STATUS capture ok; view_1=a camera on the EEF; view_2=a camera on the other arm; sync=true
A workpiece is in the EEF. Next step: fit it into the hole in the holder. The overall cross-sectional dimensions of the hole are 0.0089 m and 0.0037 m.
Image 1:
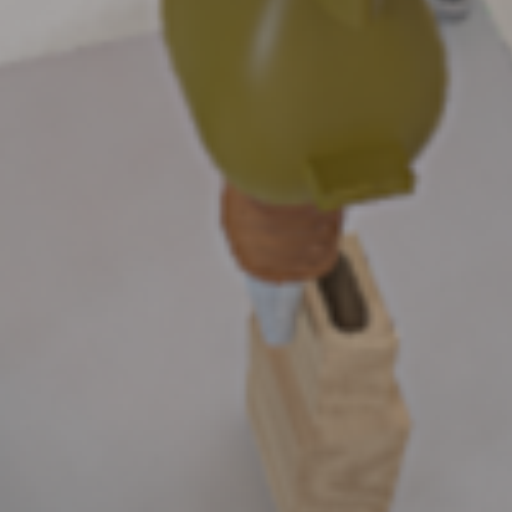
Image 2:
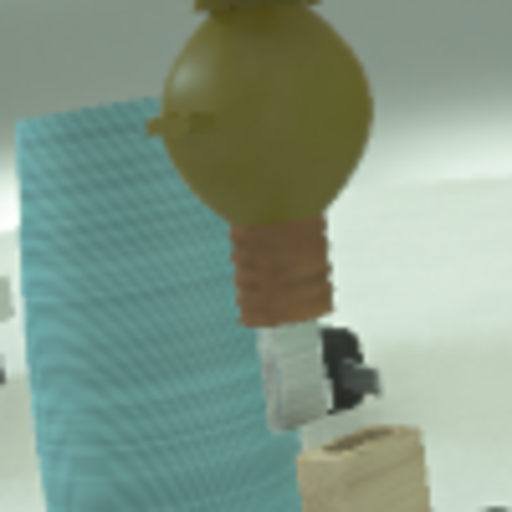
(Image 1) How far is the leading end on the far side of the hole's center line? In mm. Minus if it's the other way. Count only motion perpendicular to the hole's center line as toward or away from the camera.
-3.9
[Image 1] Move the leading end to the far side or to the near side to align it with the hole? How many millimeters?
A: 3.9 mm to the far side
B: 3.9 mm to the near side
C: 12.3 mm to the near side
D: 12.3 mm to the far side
A
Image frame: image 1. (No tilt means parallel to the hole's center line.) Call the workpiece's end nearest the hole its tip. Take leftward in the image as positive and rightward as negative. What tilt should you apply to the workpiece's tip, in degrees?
-2°
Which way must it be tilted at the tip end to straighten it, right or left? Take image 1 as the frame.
right
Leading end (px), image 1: (269, 310)
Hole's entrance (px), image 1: (340, 291)
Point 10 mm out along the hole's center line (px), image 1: (349, 224)
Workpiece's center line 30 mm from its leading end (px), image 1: (298, 71)
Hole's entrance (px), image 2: (358, 439)
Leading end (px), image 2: (299, 422)
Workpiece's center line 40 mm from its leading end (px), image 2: (261, 40)
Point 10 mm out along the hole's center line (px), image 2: (345, 345)
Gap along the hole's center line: 1.8 mm
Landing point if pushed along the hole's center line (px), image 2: (301, 438)
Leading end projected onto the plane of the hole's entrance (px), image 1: (268, 321)
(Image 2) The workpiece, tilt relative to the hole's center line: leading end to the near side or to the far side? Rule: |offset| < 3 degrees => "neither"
neither
